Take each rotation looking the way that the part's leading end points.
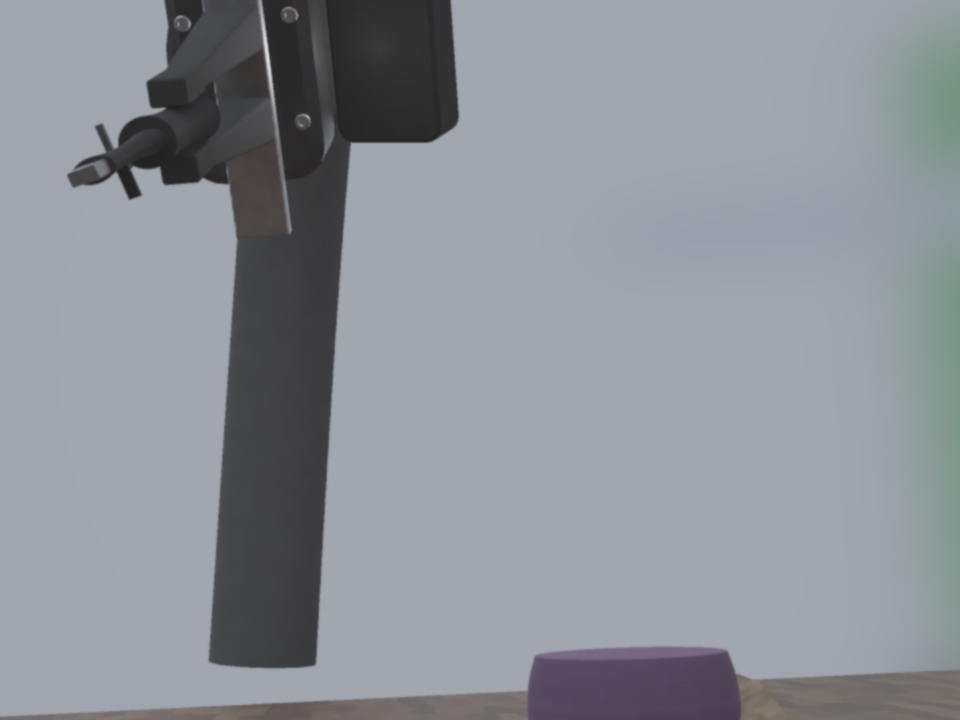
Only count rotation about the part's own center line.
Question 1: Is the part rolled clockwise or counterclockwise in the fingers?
Clockwise
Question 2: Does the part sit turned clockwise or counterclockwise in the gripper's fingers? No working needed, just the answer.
Clockwise
